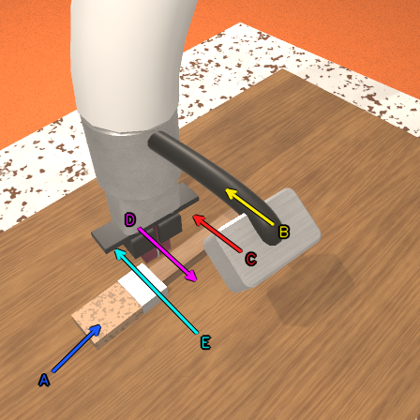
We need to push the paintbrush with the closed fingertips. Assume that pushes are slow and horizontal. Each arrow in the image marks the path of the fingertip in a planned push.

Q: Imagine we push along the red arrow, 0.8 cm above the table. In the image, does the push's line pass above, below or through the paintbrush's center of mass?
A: Above it

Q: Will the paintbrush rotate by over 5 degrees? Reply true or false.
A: true
